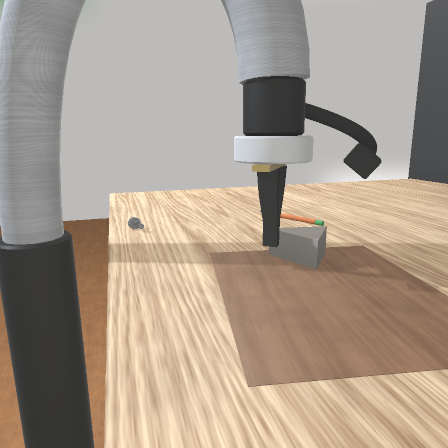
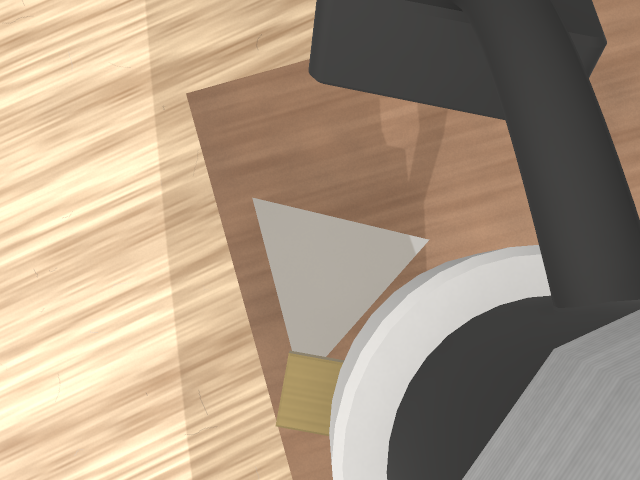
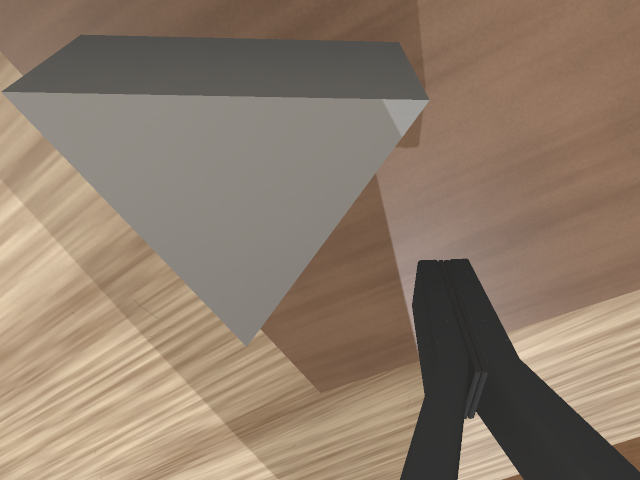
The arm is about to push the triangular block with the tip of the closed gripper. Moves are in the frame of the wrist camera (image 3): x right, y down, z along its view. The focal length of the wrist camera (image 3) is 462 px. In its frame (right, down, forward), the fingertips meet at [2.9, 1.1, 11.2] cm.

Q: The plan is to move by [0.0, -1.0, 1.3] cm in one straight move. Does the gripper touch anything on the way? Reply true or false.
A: false

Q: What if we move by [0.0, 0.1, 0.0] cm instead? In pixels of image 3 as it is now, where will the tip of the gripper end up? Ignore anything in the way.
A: [439, 288]

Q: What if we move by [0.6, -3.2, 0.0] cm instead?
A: [462, 153]
